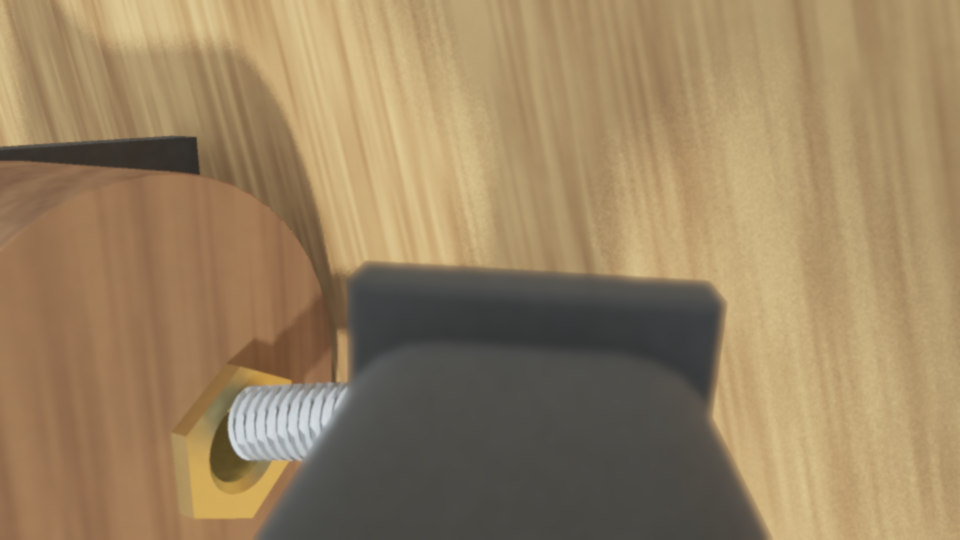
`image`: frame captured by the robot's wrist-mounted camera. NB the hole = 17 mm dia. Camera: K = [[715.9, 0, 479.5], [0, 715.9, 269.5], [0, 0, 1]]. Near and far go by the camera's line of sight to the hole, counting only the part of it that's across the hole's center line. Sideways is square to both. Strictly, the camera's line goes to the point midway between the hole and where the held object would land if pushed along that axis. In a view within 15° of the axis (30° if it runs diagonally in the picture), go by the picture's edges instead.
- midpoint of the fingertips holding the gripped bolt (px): (526, 400)
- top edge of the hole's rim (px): (259, 405)
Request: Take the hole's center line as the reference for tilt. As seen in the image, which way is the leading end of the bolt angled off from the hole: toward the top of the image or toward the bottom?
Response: bottom
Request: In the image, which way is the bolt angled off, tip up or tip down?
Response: Tip down
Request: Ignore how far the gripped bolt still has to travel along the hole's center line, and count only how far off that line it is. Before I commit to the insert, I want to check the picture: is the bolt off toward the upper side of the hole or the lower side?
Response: It's off toward the upper side in the picture.
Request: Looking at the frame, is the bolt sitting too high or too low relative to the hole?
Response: Too high
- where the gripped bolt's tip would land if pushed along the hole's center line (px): (245, 421)
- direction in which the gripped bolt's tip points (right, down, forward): [-0.93, 0.09, 0.35]
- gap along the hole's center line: 1.6 mm
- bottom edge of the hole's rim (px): (232, 484)
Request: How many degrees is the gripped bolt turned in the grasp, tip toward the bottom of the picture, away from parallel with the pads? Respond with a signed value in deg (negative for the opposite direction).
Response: +12
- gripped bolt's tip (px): (251, 422)
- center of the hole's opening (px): (246, 444)
